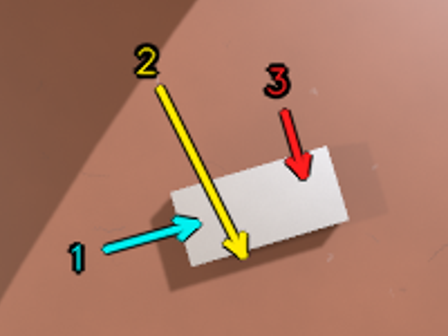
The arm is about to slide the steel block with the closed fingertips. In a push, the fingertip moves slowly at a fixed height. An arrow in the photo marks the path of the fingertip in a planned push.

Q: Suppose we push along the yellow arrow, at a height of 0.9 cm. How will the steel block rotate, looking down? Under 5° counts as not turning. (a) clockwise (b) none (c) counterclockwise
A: c
